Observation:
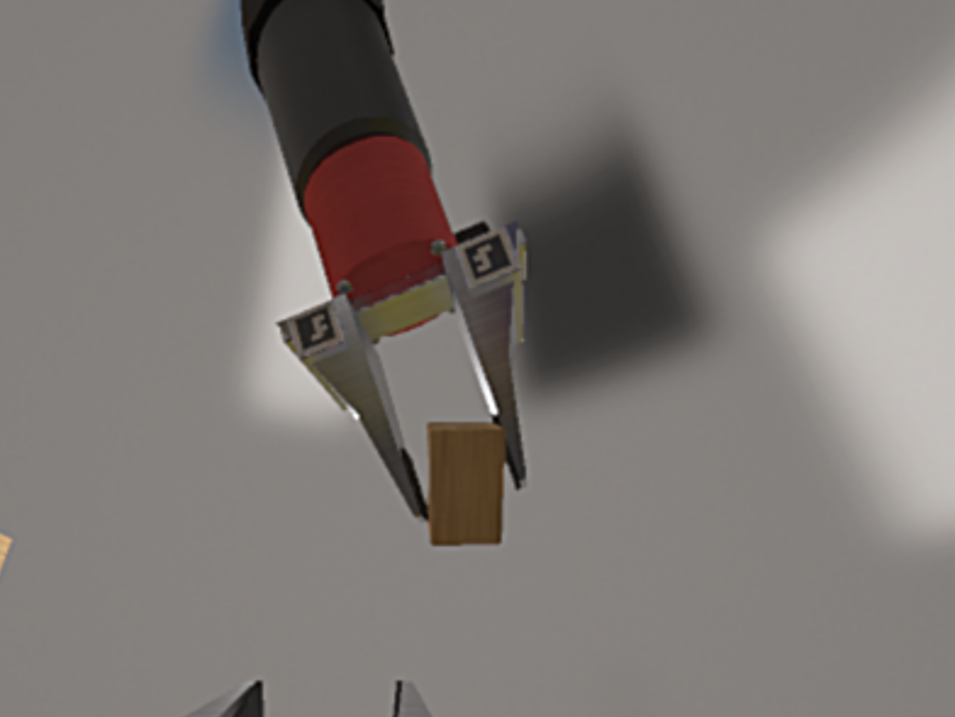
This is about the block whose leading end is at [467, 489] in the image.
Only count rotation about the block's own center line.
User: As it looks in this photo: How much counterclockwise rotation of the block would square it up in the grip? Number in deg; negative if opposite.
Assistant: 20
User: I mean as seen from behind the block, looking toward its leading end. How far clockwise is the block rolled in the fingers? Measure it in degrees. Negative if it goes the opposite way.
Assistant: -20
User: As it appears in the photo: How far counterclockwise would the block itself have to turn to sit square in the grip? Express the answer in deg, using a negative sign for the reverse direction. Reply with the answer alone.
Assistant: 20
